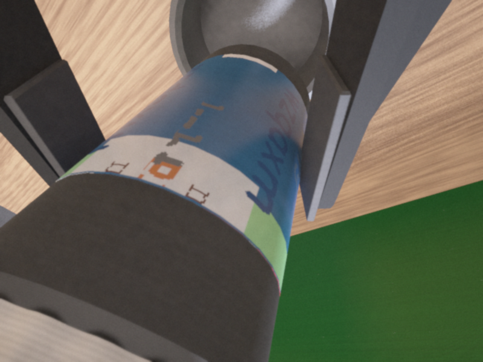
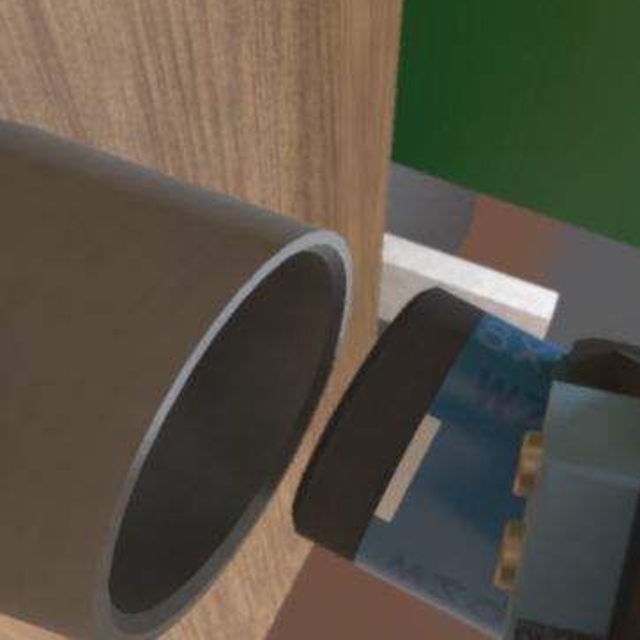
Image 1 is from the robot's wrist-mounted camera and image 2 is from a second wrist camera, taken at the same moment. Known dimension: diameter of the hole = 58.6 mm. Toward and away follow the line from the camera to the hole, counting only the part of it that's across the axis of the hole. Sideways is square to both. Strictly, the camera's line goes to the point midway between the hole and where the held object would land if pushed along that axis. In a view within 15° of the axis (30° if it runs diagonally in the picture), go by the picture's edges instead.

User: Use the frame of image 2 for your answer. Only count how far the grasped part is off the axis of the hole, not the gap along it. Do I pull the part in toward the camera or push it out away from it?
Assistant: Pull it in toward the camera, 20 mm.

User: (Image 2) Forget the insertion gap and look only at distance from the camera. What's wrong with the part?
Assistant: Too far from the camera.

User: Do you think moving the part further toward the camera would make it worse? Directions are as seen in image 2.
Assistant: No

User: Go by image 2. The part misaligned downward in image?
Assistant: No

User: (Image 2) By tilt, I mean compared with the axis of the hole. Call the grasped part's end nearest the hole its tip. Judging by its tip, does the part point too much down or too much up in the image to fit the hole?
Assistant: up
